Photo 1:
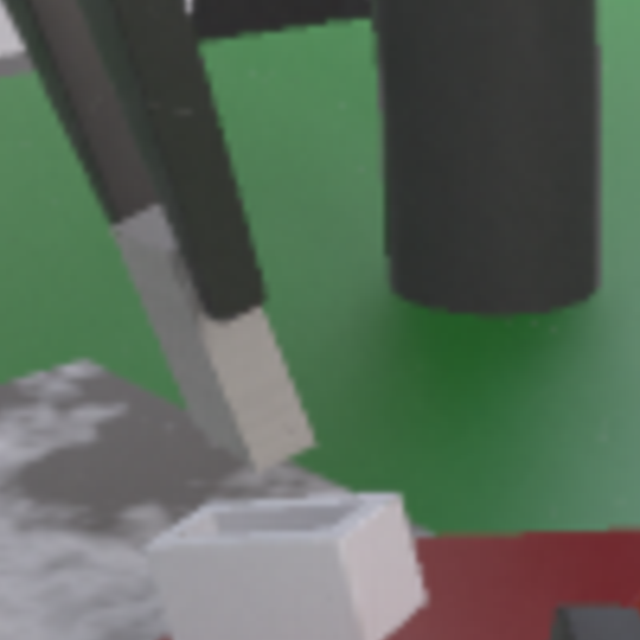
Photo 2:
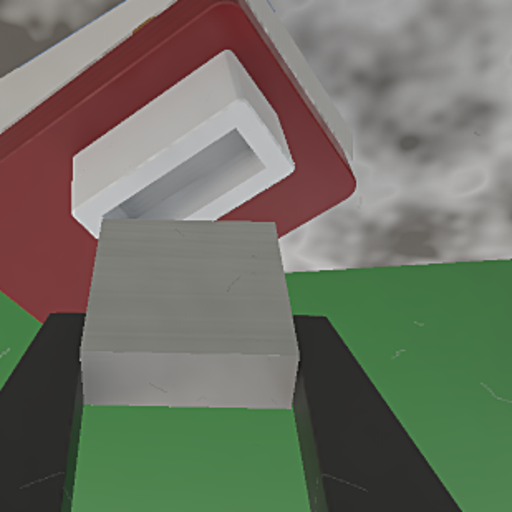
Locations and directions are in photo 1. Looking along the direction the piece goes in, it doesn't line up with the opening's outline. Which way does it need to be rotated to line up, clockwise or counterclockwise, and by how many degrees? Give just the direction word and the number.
counterclockwise 37
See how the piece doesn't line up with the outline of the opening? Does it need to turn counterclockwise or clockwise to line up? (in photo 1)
counterclockwise
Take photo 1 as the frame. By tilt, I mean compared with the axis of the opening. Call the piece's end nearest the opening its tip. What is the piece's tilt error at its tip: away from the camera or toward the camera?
The tip is off by 8° away from the camera.
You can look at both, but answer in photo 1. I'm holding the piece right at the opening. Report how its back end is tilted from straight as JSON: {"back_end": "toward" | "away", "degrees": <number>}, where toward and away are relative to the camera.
{"back_end": "toward", "degrees": 8}
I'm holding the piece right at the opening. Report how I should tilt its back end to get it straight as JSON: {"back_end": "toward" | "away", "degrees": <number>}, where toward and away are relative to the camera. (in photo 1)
{"back_end": "away", "degrees": 8}
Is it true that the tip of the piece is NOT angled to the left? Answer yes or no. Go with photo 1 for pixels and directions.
yes
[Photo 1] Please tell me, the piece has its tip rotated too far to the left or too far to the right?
Too far to the right.
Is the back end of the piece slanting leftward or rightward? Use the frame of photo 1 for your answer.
It slants leftward.
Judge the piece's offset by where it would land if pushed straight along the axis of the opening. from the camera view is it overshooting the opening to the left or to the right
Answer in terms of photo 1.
to the right
